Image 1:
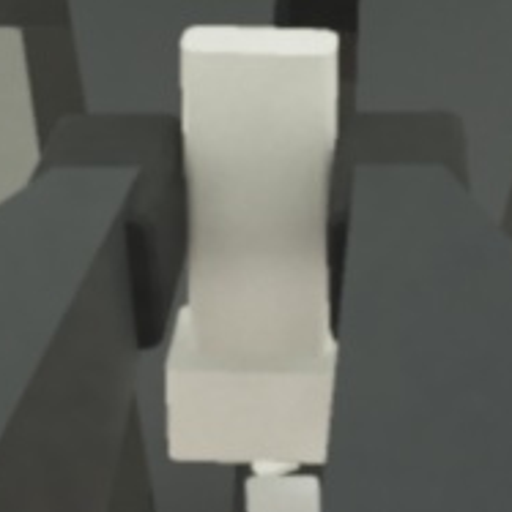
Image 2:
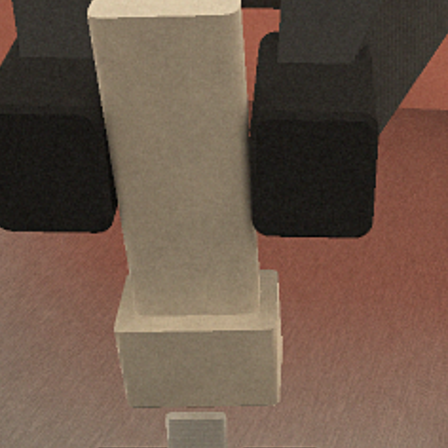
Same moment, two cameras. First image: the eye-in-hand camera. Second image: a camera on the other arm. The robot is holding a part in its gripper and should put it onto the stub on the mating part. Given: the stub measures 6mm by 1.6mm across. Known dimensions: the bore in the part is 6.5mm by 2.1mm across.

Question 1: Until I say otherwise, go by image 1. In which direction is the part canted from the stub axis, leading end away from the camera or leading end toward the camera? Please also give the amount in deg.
11° toward

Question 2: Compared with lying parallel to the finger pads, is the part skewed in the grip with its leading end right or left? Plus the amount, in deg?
3° left

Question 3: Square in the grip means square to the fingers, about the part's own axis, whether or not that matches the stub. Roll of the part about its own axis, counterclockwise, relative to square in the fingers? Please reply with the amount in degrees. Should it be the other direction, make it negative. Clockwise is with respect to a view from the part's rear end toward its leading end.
0

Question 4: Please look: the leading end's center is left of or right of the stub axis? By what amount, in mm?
1 mm left

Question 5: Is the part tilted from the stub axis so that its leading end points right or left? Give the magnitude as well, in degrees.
3° left

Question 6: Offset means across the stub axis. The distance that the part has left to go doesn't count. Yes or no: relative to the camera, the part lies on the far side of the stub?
Yes

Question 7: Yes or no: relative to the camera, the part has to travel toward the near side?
Yes
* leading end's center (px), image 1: (262, 428)
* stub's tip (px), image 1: (282, 483)
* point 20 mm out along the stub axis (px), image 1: (272, 306)
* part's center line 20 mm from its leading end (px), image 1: (261, 213)
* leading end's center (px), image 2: (207, 376)
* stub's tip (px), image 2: (195, 415)
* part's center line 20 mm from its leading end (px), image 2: (185, 183)
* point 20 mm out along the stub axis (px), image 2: (183, 217)
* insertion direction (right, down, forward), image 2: [0.00, 0.86, 0.51]
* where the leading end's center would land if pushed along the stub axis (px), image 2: (210, 423)
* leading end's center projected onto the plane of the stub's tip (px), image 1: (265, 469)

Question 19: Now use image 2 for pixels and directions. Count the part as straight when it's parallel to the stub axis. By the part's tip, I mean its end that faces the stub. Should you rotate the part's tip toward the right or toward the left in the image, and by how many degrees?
Toward the left, 3°

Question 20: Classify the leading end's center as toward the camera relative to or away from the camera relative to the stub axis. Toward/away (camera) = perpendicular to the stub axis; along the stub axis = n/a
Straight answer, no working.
toward

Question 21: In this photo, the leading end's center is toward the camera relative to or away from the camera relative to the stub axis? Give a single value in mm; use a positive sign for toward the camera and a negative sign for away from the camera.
2
